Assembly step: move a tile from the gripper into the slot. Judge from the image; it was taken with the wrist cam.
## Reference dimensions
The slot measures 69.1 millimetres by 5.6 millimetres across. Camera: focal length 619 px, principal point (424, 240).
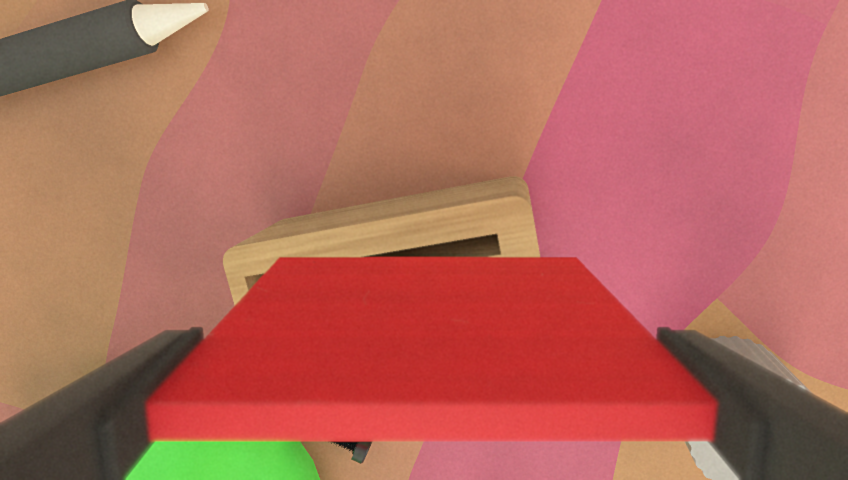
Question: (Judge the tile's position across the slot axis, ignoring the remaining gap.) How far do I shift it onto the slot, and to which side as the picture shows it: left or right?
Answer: 18 mm to the left

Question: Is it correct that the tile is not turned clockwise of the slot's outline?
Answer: No

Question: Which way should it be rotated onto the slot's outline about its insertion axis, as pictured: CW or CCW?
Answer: CCW

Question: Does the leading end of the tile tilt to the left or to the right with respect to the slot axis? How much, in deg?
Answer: 7.8° left

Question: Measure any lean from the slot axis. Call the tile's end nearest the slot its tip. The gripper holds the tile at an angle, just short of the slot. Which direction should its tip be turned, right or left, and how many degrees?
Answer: Right, 7.8 degrees

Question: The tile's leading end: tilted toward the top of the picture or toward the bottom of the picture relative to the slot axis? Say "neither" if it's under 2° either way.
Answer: neither

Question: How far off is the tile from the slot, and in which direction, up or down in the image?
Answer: 5 mm up

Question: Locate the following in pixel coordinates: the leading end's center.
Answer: (427, 267)

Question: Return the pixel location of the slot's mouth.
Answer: (368, 266)

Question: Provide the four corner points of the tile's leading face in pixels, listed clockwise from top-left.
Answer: (279, 256), (576, 256), (574, 277), (281, 277)

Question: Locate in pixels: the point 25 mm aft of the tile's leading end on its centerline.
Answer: (428, 301)

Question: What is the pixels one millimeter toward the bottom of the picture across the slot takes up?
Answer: 3.7

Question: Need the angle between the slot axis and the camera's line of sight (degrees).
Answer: 20.4

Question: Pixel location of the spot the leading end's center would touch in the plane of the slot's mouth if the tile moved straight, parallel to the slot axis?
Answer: (435, 251)
